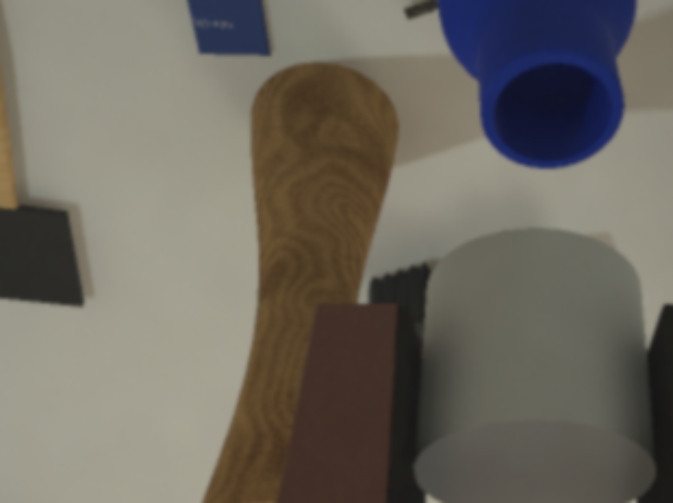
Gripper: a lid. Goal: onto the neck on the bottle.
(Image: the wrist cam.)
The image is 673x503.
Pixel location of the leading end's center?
[533, 294]
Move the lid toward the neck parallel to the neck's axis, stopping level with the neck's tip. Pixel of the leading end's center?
[515, 110]
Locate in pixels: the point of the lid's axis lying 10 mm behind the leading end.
[534, 381]
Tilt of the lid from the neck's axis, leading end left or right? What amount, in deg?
5° right
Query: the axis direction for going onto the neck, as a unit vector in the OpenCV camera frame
[-0.06, -0.79, 0.61]
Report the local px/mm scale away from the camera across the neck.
6.8
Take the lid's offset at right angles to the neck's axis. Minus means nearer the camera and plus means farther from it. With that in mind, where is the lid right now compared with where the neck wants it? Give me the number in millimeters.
-1.3 mm
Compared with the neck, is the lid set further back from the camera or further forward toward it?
Further forward
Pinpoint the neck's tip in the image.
[552, 114]
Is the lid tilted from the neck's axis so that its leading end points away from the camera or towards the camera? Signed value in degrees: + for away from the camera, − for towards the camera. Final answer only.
-5
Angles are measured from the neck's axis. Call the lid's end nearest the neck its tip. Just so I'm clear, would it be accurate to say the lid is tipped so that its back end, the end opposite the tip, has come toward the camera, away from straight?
No
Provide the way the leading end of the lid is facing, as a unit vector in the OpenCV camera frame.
[0.01, -0.85, 0.53]
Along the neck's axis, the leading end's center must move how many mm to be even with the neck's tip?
29.3 mm
